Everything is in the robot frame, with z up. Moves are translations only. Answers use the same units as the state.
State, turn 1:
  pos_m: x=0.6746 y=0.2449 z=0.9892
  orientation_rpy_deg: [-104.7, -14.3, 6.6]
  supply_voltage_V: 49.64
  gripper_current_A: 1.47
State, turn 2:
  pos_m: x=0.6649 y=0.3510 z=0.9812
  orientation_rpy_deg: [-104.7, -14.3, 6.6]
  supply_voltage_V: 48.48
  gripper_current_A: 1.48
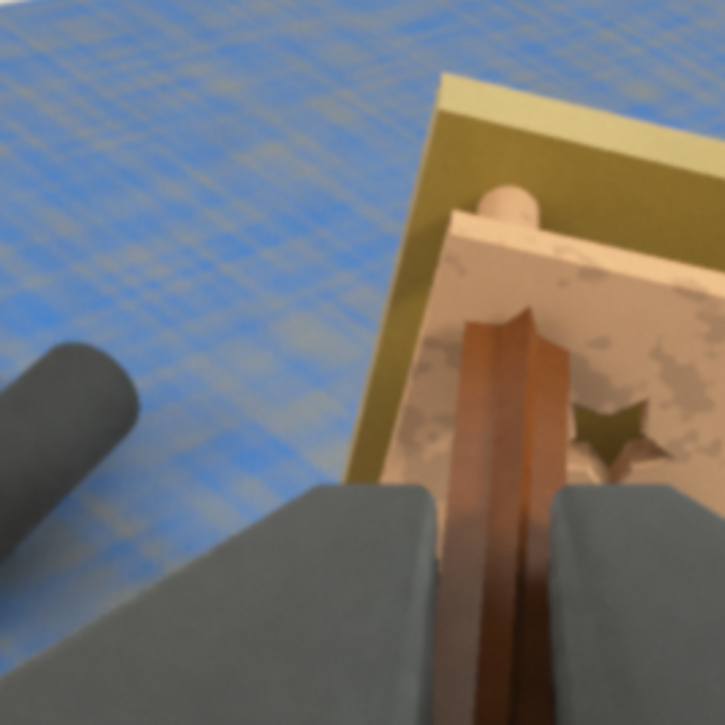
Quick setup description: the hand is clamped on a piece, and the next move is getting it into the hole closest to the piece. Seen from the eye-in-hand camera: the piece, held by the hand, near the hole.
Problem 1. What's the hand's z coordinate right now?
0.9812
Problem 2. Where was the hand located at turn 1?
x=0.6746 y=0.2449 z=0.9892
